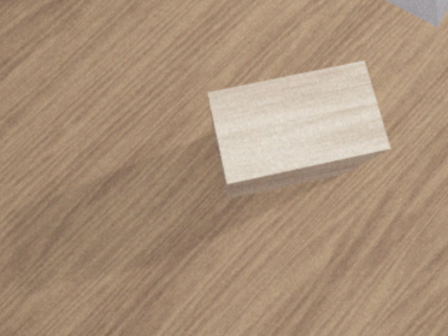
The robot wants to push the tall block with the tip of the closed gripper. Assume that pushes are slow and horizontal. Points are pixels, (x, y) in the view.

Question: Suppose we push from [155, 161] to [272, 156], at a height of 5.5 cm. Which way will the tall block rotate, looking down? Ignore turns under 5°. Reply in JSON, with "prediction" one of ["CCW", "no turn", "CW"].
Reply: {"prediction": "CCW"}
